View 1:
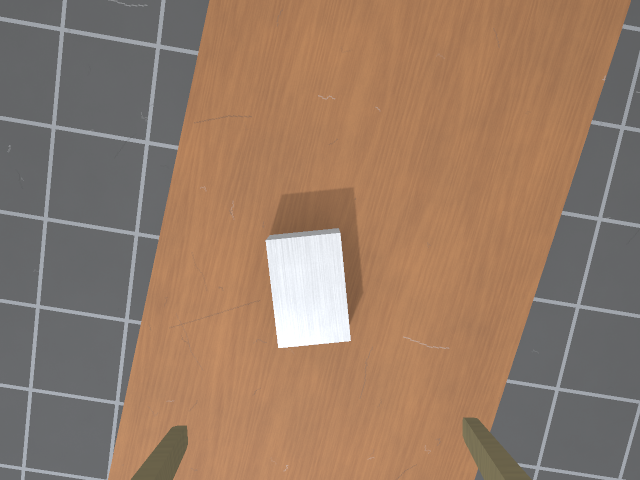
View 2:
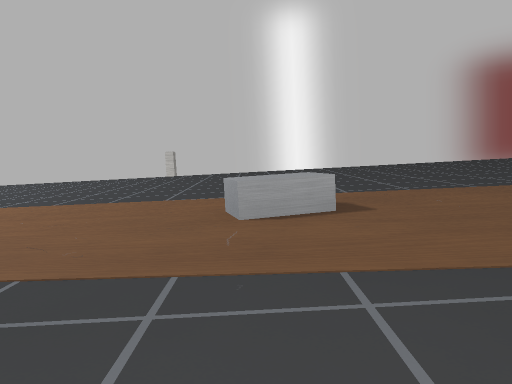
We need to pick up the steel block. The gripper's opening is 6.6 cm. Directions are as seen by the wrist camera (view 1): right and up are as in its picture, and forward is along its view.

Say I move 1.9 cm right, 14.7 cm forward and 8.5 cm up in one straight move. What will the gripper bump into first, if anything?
Nothing

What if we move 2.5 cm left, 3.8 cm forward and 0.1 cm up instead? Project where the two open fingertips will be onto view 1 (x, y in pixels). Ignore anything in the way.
(144, 381) and (349, 375)
